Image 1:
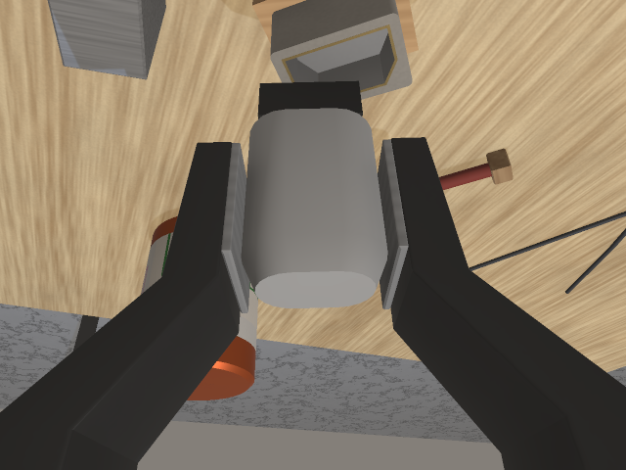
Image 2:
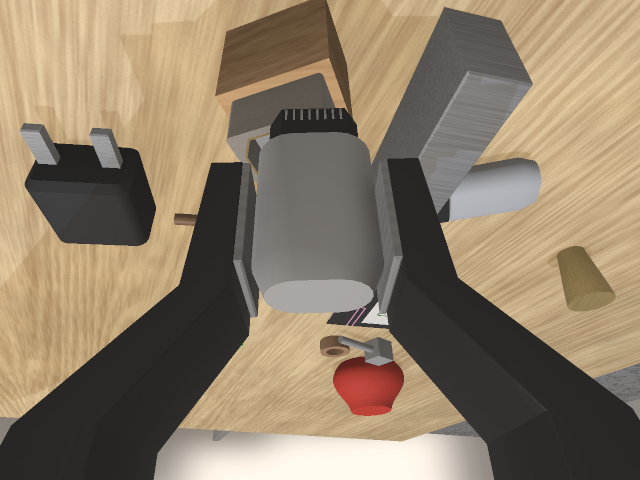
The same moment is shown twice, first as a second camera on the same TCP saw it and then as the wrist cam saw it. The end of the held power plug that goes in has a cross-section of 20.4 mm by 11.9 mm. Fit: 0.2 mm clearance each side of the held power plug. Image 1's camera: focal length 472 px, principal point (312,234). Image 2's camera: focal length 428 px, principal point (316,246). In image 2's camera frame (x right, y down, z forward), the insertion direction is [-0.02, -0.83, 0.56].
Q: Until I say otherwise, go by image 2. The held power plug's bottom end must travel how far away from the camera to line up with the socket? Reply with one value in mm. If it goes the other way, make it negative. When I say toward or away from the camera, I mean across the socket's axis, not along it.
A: 7.9
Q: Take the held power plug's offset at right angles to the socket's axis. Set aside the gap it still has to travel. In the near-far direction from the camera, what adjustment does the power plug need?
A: Move it farther from the camera.
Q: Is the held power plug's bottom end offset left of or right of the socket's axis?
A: Right
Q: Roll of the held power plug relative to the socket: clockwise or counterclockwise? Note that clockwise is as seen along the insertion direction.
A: Clockwise
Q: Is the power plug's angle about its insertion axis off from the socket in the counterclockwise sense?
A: No.
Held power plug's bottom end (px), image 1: (309,104)
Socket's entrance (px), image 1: (343,70)
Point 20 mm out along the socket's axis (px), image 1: (350,140)
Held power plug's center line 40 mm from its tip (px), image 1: (314,263)
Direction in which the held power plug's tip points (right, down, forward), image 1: [-0.02, -0.83, 0.56]
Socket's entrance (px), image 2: (286,149)
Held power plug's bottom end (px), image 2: (313,128)
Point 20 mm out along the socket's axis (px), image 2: (285,211)
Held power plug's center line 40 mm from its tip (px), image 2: (317,272)
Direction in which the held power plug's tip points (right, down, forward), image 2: [-0.02, -0.83, 0.56]
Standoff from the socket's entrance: 1.1 mm
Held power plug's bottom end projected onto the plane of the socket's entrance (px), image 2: (313,125)
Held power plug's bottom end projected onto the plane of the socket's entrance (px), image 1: (309,100)
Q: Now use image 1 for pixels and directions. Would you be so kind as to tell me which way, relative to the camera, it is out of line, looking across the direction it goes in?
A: Away from the camera
